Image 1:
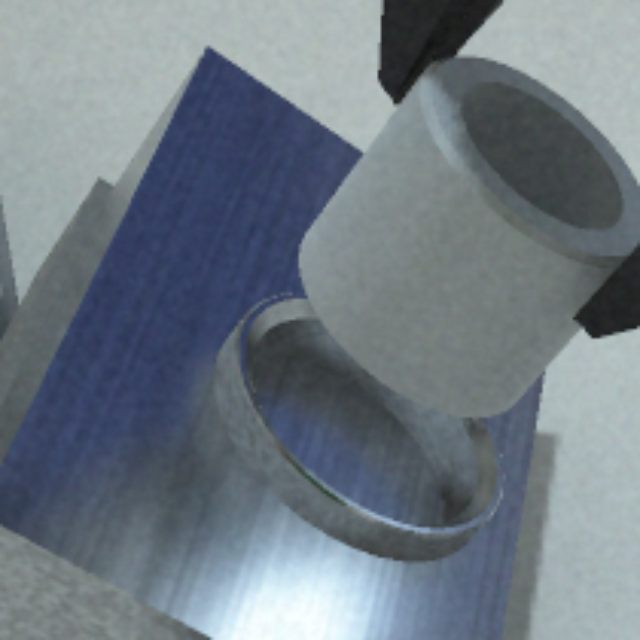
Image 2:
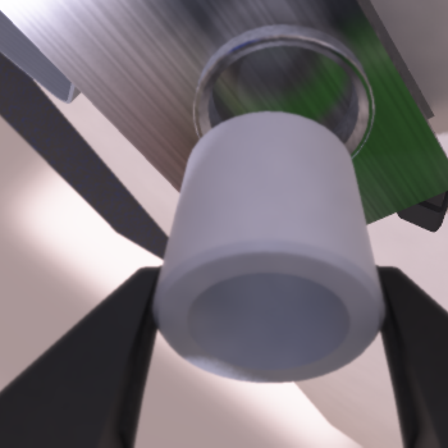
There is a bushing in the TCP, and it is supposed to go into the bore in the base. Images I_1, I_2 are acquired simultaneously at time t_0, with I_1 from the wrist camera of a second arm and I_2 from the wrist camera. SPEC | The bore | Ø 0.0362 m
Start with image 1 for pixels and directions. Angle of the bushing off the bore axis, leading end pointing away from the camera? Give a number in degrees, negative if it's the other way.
+1
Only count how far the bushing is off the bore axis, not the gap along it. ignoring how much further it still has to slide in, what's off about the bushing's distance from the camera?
it's too close
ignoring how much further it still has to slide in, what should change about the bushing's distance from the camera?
make it farther
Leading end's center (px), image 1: (416, 315)
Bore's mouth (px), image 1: (376, 411)
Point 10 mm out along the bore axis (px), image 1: (415, 365)
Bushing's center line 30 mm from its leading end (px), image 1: (543, 156)
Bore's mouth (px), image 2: (283, 118)
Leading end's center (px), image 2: (270, 180)
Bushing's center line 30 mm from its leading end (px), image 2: (268, 324)
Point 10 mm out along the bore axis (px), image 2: (284, 144)
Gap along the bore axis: 17.5 mm
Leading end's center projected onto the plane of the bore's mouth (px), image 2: (269, 129)
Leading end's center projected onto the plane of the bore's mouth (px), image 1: (347, 398)
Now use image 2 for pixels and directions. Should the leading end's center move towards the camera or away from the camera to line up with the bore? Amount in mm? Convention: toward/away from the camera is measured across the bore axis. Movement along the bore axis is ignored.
Towards, 3.2 mm
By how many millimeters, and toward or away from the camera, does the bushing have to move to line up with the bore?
3.2 mm toward the camera.
